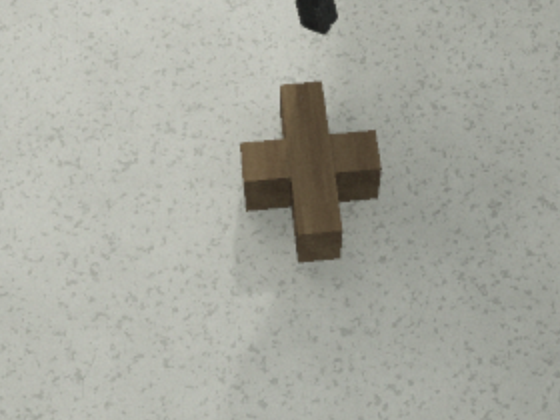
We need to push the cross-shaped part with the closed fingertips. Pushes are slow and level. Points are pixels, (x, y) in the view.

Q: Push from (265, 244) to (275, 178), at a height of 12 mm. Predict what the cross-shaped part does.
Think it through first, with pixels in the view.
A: In the view, it goes mostly up.
The center of mass is at (310, 171). Projected to the push's height, it's at (309, 175).
The push's line passes left of the center of mass.
Pushing up, left of the center of mass, turns it clockwise.
Answer: It slides, and turns clockwise by about 25° (seen from above).
